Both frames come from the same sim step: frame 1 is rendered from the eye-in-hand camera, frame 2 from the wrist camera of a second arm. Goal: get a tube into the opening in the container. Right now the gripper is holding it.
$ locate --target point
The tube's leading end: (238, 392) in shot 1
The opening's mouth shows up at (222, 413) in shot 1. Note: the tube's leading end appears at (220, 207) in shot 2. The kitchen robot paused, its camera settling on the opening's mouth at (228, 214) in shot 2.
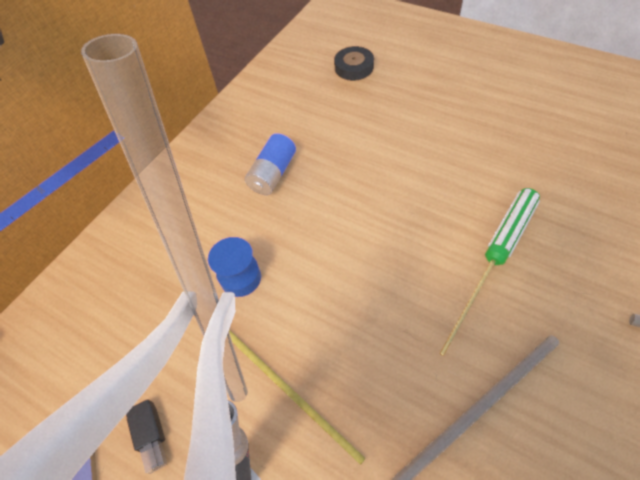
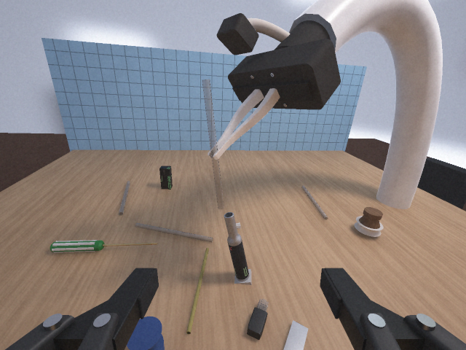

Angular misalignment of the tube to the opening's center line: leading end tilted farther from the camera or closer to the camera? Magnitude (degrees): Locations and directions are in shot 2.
farther, 1 degree
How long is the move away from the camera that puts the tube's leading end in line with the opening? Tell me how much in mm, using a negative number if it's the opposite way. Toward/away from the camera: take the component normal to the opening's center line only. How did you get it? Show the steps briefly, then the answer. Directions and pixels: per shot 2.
Shot 2: leading end at (220, 207), opening at (228, 214)
Shot 1: leading end at (238, 392), opening at (222, 413)
Let g be the gap along the axis, d the offset away from shot 2's camera, and s the offset to the right in shot 2
s ≈ -7.6 mm
In shot 2 it looks 11.1 mm out along the axis: 0.84 g + 0.53 d + 0.01 s = 11.1
In shot 1 it looks 6.4 mm out along the axis: 0.37 g - 0.7 d - 0.61 s = 6.4
Solving: g = 11.2 mm, d = 3.4 mm
Answer: -3.4
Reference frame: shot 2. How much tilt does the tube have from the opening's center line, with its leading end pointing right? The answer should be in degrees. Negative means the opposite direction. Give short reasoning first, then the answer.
Leading end at (220, 207)
50 mm back along its center line: (216, 171)
If it were straight, that would be at (212, 171)
The difference has a component of 4.3 px right
At about 0.85 px/mm, that's 4.3 / 0.85 = 5.1 mm
Its rear end leans asin(5.1 / 50) = 6° that way, so its leading end points left
Answer: -6
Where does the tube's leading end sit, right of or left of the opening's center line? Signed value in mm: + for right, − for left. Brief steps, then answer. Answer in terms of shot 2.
Leading end at (220, 207), opening at (228, 214)
Gap along the axis ≈ 11.1 mm
Pushed straight in, it lands at (222, 214)
Its miss has a component of 5.9 px left
Scale that way ≈ 0.78 px/mm
Offset = 5.9 / 0.78 = 7.6 mm
Answer: -7.6
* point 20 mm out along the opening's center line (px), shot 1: (218, 394)
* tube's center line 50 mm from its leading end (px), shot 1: (218, 339)
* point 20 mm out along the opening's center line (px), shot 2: (225, 201)
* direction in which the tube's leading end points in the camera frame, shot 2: [0.07, 0.92, 0.38]
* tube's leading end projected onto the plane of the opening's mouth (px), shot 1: (239, 403)
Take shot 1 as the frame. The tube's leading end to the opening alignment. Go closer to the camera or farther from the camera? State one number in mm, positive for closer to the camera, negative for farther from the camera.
2.9
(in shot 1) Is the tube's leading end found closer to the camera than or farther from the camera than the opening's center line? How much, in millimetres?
farther, 2.9 mm
